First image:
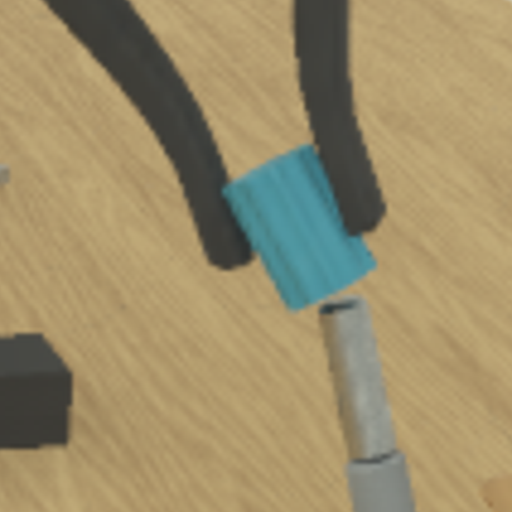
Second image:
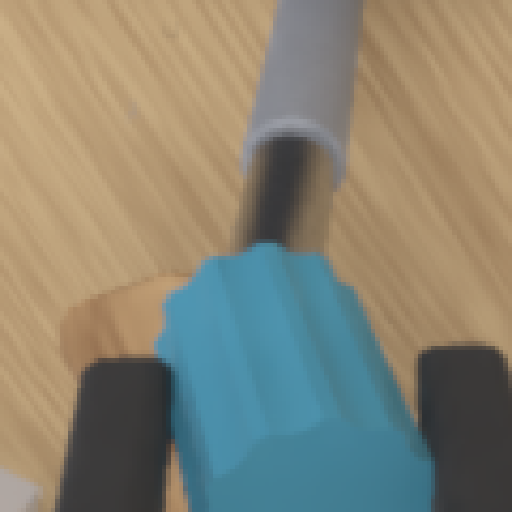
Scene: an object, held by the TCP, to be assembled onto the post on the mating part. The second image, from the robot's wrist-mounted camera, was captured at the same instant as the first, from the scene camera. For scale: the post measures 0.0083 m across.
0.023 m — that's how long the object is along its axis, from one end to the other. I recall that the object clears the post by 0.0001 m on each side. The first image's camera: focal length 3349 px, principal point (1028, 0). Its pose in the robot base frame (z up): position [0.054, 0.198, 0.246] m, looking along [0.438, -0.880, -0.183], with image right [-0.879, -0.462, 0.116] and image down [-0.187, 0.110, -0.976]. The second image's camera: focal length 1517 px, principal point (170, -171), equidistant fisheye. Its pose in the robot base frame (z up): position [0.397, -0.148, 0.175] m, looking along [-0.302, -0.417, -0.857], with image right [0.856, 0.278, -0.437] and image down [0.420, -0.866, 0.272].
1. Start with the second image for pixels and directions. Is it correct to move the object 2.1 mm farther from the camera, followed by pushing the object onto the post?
Not yet. Tilt the object's rear end 16 degrees left and 5 degrees farther from the camera, pivoting on its leading end. Then make that move, and slide it straight on.

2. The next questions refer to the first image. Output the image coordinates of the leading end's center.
(333, 288)

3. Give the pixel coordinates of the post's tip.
(341, 299)

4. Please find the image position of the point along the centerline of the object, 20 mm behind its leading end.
(274, 180)

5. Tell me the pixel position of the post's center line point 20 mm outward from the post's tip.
(316, 181)

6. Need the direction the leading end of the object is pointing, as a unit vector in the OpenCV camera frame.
[0.44, 0.88, 0.14]

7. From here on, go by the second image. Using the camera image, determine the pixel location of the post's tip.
(261, 336)

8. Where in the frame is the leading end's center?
(258, 333)

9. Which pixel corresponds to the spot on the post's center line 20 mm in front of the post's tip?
(228, 504)

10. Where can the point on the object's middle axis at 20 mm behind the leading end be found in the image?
(311, 492)

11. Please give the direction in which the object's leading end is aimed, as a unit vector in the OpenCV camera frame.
[-0.12, -0.24, 0.96]

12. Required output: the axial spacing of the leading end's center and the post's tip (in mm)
2.5 mm

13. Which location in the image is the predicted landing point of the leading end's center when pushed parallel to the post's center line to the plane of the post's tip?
(262, 314)

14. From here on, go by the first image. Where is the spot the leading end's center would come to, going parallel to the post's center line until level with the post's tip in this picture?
(336, 302)

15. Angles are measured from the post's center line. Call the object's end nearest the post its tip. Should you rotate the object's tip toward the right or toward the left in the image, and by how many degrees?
Toward the left, 16°

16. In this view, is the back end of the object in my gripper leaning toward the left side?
Yes
